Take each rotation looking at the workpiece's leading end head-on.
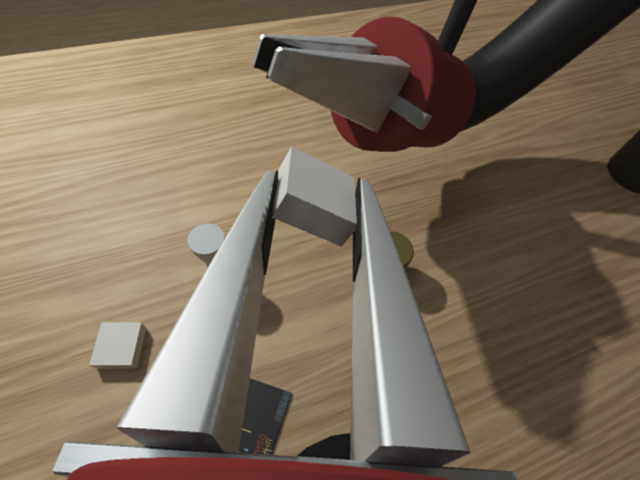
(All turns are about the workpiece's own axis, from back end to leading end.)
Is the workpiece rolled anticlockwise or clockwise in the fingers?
Anticlockwise
